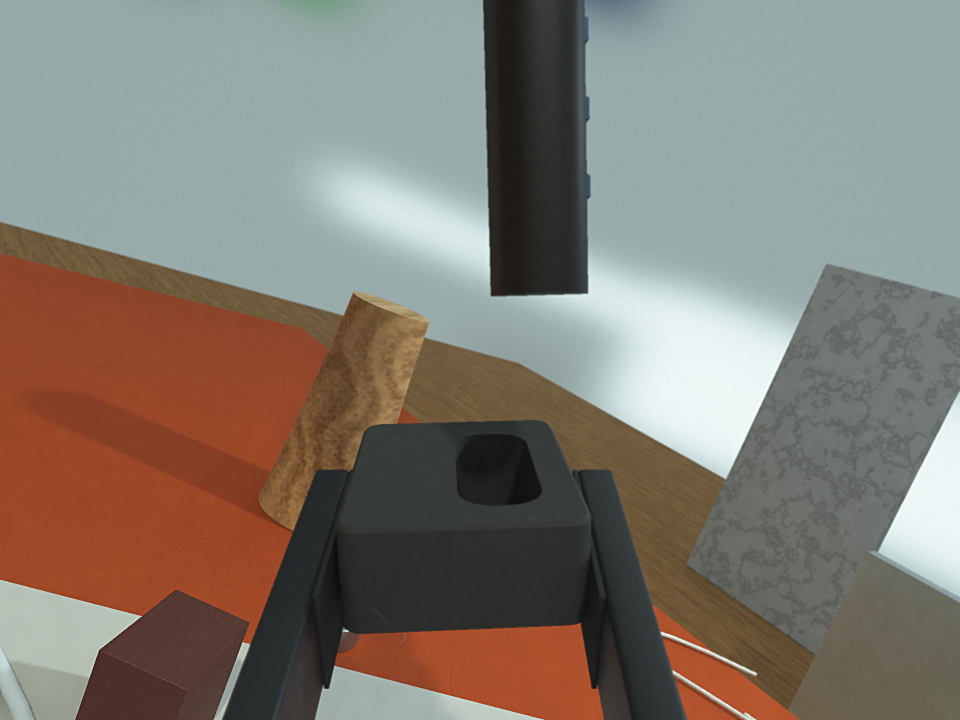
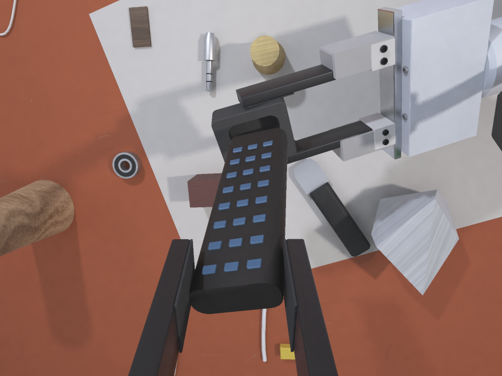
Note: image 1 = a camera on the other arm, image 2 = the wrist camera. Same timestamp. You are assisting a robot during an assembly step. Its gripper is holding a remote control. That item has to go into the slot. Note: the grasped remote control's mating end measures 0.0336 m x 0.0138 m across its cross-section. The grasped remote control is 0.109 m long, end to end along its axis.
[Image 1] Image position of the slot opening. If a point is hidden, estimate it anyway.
(494, 465)
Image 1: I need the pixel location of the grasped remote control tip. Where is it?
(534, 295)
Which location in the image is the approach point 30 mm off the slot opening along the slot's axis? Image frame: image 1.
(494, 308)
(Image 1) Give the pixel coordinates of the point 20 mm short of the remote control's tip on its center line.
(532, 178)
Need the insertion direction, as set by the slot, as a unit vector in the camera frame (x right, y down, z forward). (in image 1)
[0.01, 0.97, 0.24]
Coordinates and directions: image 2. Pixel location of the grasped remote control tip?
(258, 142)
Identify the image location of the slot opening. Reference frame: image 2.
(254, 130)
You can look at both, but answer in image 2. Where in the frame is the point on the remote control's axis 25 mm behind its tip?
(255, 166)
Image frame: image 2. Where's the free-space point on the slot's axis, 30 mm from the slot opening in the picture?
(257, 151)
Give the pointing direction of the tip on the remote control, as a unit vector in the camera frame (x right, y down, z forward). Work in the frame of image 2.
[0.09, -0.59, 0.80]
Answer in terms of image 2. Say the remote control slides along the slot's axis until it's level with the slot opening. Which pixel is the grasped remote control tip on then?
(255, 120)
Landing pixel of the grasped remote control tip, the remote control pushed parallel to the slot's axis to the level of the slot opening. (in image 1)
(533, 469)
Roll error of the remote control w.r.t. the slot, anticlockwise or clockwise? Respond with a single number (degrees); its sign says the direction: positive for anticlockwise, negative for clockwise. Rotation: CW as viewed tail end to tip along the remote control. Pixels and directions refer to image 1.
0.7
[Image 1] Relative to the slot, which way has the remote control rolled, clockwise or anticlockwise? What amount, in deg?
0.7° anticlockwise
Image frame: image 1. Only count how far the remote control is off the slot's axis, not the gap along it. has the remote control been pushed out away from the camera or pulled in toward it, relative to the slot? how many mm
pulled in toward the camera, 1.8 mm
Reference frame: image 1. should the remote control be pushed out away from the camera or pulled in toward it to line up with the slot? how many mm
pushed out away from the camera, 1.8 mm
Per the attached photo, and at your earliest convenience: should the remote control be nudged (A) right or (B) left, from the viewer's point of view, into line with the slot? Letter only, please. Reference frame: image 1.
B
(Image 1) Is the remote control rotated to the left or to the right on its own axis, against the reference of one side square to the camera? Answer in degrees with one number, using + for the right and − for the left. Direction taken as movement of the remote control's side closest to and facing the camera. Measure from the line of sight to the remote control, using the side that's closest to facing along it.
8.1
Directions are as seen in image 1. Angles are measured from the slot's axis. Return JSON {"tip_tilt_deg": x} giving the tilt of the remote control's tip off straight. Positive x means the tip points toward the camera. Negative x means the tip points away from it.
{"tip_tilt_deg": 8.7}
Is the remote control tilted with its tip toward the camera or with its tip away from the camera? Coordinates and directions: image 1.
It's tilted 8.7° with its tip toward the camera.
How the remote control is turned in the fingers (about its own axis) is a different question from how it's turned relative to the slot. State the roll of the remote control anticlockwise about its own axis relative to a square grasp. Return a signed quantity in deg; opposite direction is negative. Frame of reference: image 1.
16.6
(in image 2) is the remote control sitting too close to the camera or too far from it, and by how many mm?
too close to the camera, 7.3 mm
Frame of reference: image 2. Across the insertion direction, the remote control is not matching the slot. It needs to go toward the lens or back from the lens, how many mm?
Back from the lens, 7.3 mm.
